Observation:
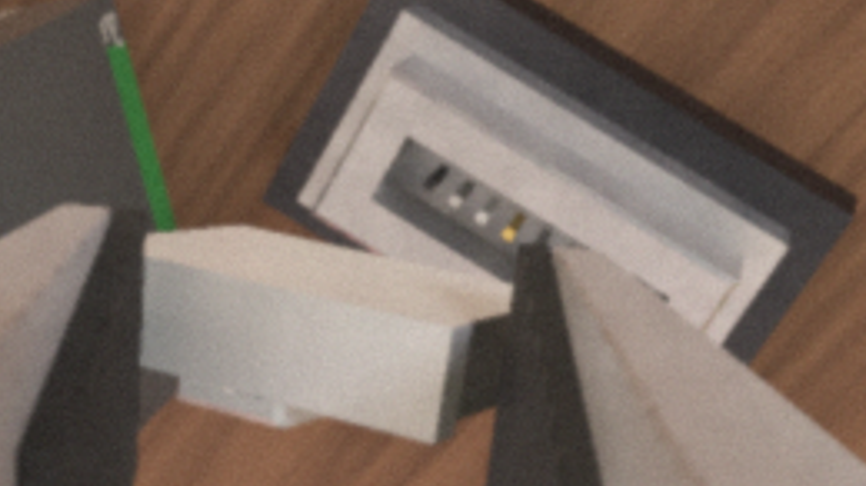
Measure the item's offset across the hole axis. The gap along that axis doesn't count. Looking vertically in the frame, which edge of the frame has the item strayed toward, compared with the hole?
The top edge
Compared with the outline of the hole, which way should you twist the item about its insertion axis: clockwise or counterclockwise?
Twist it clockwise.
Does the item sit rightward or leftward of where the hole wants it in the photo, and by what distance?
Leftward, 3 mm
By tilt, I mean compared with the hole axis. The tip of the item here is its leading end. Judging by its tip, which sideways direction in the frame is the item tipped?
Right
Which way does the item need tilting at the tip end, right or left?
Left
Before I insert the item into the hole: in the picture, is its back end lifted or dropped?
Lifted
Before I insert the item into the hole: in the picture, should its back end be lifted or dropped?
Dropped
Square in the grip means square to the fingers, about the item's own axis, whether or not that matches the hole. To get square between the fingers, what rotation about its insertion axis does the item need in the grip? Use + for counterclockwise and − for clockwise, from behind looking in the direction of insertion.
3.5°
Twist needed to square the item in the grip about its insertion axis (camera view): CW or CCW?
CCW
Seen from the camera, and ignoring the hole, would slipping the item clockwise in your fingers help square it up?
No
